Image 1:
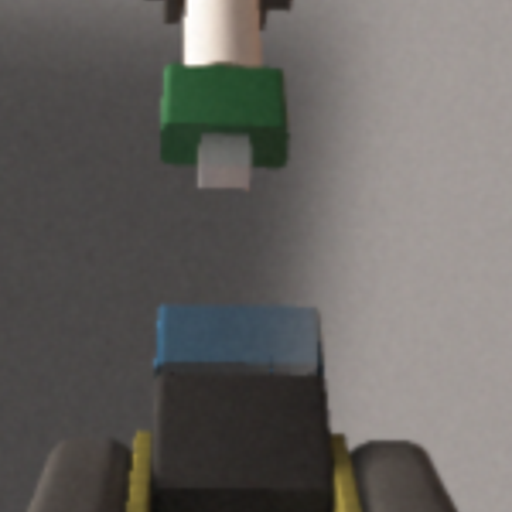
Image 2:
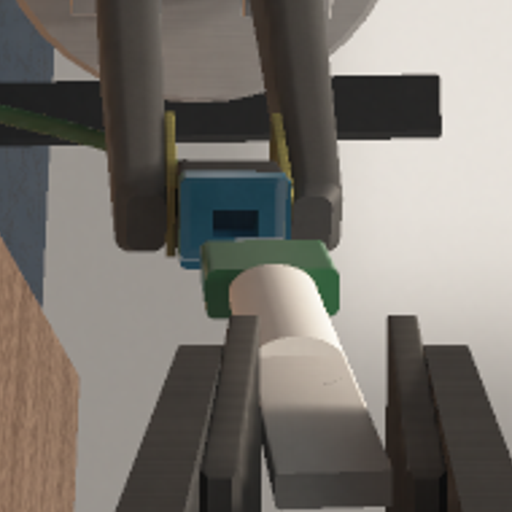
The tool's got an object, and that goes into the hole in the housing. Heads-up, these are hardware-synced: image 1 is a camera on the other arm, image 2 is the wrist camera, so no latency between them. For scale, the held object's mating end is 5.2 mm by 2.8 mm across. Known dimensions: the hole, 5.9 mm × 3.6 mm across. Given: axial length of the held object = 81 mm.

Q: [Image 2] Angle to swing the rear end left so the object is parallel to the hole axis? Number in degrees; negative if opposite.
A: 0
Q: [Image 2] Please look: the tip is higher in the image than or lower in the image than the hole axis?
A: higher
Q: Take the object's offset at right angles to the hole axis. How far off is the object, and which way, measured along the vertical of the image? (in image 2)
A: 0.8 mm toward the top
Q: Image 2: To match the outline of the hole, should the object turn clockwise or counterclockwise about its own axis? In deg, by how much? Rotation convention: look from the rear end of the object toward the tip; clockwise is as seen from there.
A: 1 degree clockwise
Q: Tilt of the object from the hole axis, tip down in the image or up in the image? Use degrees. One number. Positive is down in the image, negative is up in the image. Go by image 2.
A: -4
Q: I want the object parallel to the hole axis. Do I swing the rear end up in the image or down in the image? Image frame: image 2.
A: up
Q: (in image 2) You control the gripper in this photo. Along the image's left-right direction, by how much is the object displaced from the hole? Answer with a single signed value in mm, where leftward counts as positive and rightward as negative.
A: -1.0 mm
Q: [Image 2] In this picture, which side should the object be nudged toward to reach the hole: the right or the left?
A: It should be nudged toward the left.
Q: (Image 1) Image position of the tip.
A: x=225, y=176
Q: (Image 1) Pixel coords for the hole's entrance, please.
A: x=237, y=357
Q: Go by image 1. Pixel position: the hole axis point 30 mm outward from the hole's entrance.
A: x=234, y=174
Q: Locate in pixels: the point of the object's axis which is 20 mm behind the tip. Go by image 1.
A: x=223, y=89
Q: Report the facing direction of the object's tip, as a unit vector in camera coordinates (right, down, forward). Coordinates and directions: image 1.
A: [0.02, 0.51, -0.86]
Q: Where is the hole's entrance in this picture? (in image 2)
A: x=235, y=223
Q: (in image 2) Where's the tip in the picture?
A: x=258, y=250
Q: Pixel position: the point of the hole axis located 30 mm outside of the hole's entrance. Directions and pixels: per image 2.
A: x=251, y=260
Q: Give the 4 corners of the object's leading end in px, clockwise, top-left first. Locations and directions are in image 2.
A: x=235, y=238, x=281, y=237, x=281, y=262, x=235, y=262
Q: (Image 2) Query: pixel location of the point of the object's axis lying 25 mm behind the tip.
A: x=275, y=302
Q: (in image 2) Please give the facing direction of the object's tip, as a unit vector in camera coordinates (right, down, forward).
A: [-0.10, -0.18, 0.98]
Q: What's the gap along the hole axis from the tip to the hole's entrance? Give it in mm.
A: 28.2 mm
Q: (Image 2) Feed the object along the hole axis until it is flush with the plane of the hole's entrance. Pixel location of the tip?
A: x=243, y=217
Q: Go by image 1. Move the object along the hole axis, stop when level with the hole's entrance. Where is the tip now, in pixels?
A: x=227, y=350
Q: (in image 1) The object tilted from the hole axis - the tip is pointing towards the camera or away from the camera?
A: towards
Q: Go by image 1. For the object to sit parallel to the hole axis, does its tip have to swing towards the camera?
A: no
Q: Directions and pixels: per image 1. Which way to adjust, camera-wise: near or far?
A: Far.
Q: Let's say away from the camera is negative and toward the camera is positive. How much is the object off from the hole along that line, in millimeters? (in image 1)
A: +0.9 mm
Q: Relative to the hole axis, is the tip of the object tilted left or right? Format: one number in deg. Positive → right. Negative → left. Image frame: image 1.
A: 0
